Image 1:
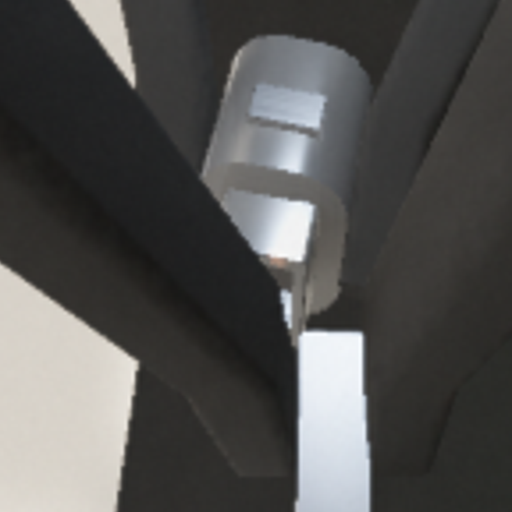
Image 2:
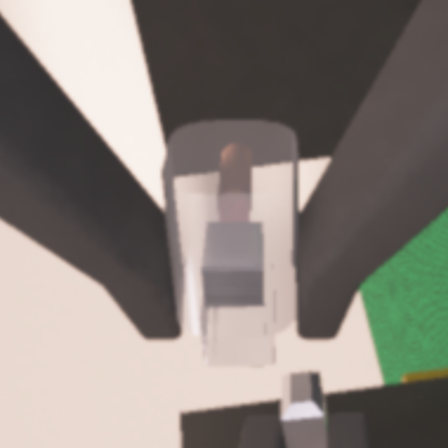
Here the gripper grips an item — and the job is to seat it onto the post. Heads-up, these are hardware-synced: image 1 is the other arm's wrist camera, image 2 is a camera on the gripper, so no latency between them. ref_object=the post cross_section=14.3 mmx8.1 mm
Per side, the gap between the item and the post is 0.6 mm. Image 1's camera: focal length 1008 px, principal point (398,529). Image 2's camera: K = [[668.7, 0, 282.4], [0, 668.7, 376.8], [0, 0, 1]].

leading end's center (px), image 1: (258,301)
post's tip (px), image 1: (330,357)
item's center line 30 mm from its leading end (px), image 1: (294,148)
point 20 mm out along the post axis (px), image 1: (331,248)
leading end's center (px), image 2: (240,336)
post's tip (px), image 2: (300,386)
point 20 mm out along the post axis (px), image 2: (286,299)
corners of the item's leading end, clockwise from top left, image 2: (209,308), (273,307), (275,366), (203,368)
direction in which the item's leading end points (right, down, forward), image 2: [0.00, 0.77, 0.64]
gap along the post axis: 11.7 mm
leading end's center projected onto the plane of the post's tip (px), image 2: (251,384)
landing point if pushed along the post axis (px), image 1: (254,367)

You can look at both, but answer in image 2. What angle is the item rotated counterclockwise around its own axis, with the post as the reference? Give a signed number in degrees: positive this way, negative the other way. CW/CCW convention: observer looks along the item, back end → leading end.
1

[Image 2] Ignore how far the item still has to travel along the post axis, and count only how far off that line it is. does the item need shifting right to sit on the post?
yes

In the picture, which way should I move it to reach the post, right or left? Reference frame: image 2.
right

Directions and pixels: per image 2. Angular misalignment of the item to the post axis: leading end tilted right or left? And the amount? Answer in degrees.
left, 8°

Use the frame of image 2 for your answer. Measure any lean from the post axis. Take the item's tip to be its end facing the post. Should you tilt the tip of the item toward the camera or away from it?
toward

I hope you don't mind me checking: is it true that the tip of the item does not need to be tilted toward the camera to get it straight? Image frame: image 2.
No

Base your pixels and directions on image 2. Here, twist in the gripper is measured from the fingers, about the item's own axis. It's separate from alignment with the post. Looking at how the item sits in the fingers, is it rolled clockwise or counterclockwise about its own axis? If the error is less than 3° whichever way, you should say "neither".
neither

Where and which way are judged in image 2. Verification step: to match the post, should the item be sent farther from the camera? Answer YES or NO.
NO

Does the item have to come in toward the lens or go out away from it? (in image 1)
in
